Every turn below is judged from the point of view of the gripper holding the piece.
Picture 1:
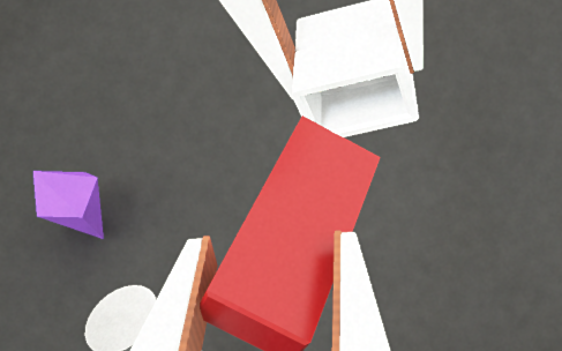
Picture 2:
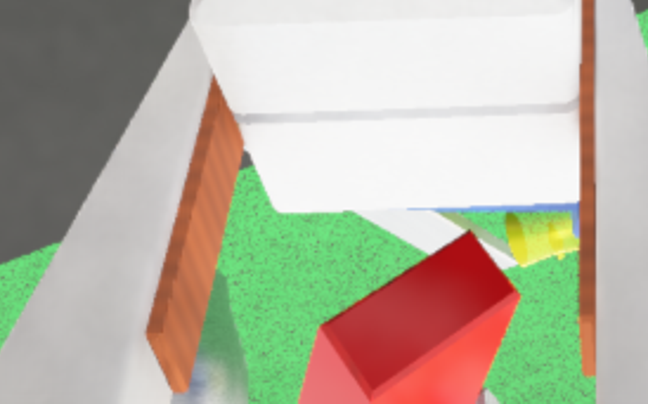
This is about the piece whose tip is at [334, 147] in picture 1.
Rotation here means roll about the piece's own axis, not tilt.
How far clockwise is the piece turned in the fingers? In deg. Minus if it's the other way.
27
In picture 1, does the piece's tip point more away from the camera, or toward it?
away
